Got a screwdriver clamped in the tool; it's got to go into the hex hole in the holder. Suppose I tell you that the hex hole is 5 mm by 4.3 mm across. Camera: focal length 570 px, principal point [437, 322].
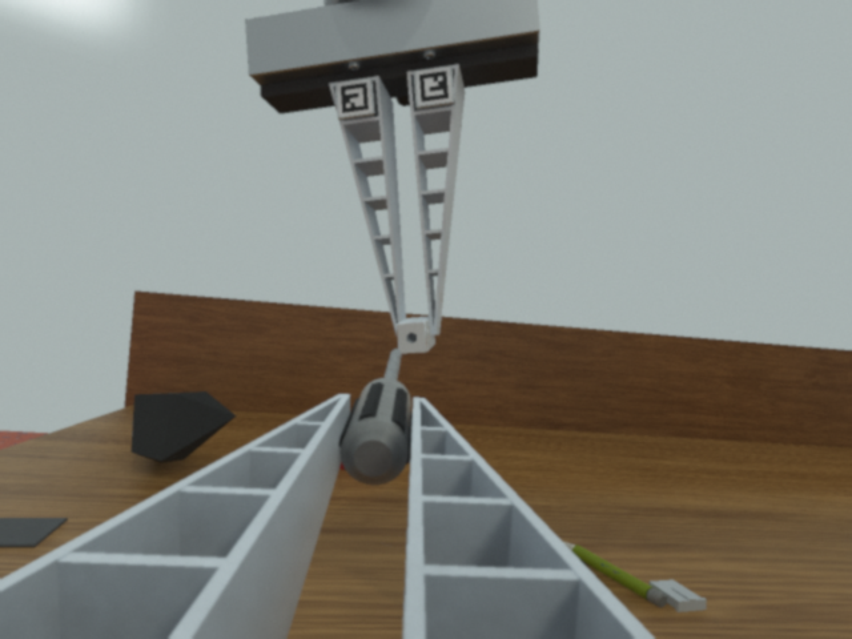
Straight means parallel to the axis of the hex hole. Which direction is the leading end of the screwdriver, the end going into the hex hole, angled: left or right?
left
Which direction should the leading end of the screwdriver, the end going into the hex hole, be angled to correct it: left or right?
right
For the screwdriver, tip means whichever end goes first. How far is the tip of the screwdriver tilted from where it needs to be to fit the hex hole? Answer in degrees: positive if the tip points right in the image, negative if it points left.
-10°
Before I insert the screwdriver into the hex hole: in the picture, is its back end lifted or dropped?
Dropped
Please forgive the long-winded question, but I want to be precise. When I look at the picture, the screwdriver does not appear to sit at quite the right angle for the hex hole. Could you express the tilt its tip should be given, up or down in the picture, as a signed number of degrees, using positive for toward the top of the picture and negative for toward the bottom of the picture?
-2°
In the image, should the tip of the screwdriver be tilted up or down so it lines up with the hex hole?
down
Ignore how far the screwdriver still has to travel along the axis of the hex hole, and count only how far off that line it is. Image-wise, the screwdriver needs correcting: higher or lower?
Higher
